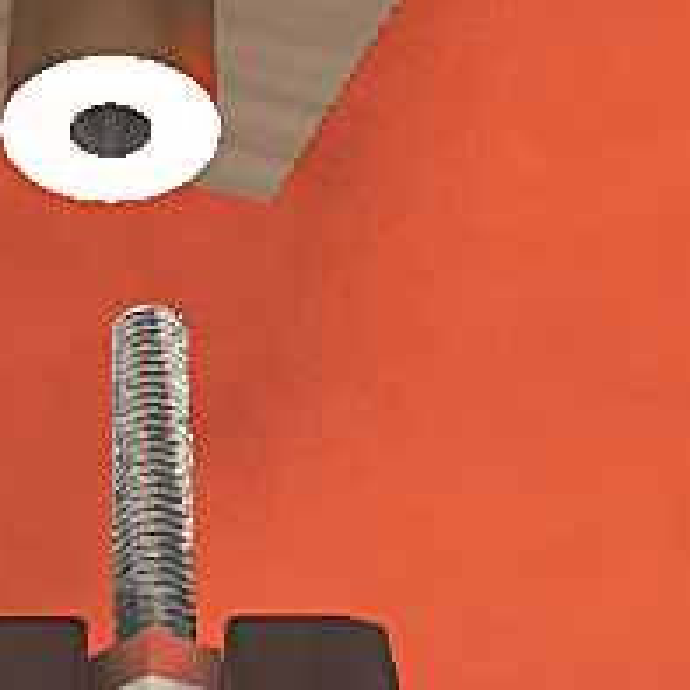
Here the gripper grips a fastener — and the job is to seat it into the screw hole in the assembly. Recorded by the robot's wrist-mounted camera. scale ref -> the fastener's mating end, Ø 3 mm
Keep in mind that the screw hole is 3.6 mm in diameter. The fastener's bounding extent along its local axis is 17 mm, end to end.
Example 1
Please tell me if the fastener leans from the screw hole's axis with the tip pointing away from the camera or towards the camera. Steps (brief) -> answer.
If it were straight, the fastener would be seen about 54° from end-on
It's seen about 48° from end-on
Its tail end leans 54 - 48 = 6° towards the camera, so its tip points away from the camera
Answer: away

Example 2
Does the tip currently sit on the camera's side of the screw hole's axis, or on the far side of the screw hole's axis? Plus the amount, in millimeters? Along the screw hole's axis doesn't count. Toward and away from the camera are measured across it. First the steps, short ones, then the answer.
Tip at [149, 328], screw hole at [110, 130]
Gap along the axis ≈ 8.7 mm
Pushed straight in, it lands at [148, 155]
Its miss has a component of 24.9 px away from the camera
Scale that way ≈ 15.49 px/mm
Offset = 24.9 / 15.49 = 1.6 mm
Answer: far side, 1.6 mm

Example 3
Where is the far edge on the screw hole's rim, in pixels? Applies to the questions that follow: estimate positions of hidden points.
[110, 158]

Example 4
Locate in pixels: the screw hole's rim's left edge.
[68, 130]

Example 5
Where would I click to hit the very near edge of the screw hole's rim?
[110, 102]

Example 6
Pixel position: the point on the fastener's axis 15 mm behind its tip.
[155, 666]

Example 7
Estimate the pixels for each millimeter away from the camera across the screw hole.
15.6
